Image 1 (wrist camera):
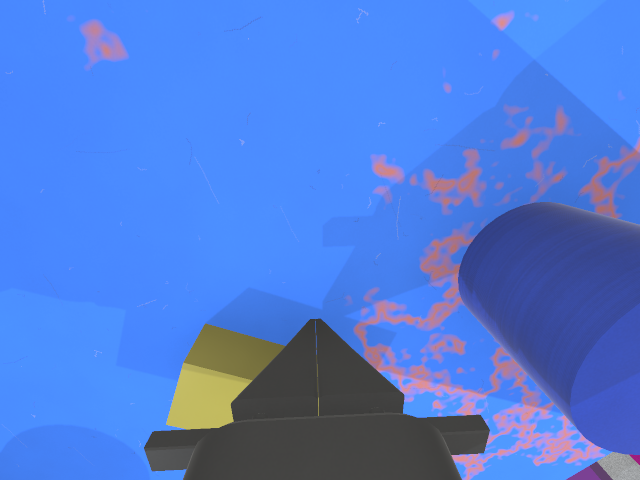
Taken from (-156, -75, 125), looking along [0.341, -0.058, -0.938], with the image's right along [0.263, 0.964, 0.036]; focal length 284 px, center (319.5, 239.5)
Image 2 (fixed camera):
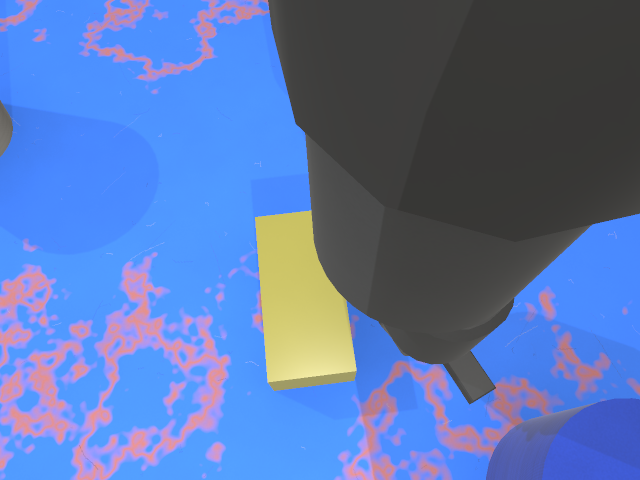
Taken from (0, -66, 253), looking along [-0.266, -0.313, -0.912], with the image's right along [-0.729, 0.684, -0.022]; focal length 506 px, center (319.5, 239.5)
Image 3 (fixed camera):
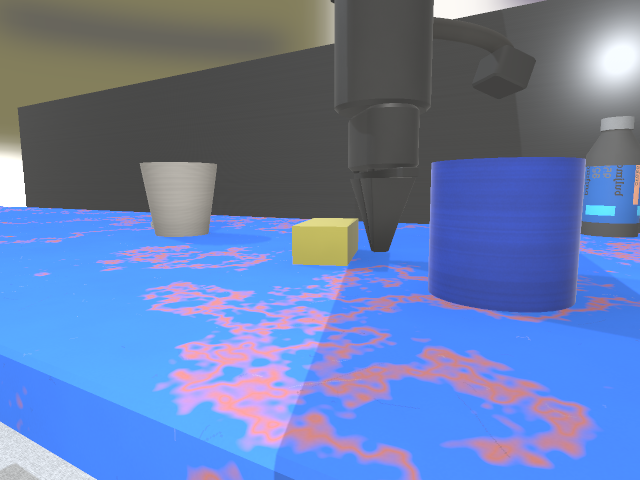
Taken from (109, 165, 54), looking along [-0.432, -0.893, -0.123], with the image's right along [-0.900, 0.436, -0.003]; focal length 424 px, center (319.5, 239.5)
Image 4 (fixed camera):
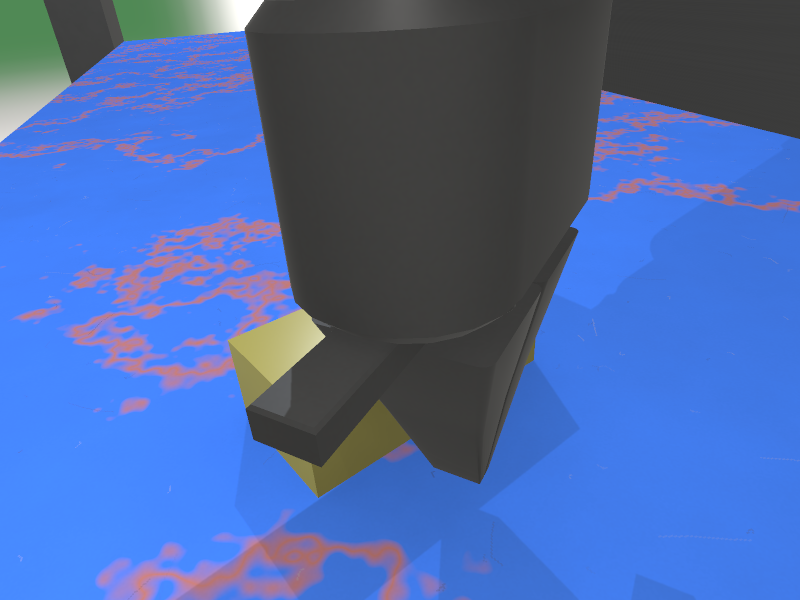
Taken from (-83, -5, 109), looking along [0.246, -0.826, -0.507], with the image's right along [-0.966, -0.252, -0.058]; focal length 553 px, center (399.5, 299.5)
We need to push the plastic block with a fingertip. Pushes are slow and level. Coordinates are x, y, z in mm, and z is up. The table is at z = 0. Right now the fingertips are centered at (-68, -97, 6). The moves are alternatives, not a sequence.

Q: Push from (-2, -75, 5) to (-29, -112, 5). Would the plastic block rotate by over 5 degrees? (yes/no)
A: no

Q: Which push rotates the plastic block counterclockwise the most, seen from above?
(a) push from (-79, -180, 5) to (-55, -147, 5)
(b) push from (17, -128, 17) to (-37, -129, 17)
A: (b)

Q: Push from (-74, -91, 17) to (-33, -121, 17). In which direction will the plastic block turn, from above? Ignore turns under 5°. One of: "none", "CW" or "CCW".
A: CW

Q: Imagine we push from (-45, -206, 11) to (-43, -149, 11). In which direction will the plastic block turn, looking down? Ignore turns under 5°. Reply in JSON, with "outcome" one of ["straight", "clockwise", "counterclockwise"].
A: {"outcome": "clockwise"}

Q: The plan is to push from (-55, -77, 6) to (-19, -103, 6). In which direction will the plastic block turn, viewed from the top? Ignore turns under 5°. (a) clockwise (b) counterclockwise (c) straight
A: a

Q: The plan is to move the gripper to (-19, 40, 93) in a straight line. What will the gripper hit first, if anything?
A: The cylinder

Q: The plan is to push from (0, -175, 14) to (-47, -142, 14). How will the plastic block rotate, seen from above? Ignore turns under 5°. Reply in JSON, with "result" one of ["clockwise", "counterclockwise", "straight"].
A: {"result": "clockwise"}

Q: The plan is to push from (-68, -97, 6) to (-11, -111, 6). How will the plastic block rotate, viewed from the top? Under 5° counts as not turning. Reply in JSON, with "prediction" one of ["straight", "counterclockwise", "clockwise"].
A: {"prediction": "clockwise"}

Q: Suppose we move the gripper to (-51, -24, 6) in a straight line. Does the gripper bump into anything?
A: Yes

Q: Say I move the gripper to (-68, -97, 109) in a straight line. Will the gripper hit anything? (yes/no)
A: no

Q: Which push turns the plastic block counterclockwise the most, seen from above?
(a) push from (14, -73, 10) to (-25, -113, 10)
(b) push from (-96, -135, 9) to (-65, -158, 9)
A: (b)

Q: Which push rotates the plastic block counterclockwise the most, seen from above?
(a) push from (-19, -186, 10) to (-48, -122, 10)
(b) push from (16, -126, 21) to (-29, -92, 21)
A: (b)

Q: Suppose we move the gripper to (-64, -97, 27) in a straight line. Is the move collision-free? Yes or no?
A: Yes
